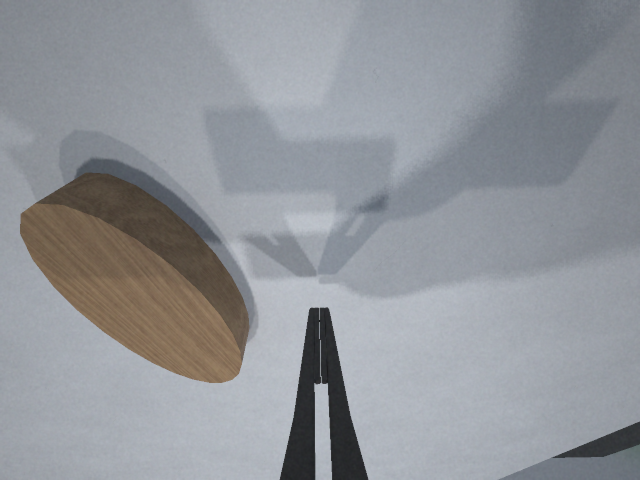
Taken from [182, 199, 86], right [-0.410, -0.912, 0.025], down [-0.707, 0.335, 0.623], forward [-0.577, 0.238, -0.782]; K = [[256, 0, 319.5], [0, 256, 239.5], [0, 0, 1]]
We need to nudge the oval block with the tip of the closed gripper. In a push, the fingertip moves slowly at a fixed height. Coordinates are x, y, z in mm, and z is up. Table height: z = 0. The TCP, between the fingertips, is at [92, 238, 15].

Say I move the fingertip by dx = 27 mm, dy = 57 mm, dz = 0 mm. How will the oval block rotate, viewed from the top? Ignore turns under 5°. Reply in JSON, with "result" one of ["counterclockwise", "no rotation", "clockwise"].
{"result": "no rotation"}

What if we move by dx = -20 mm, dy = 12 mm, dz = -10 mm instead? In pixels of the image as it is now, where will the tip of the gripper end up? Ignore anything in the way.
[313, 320]
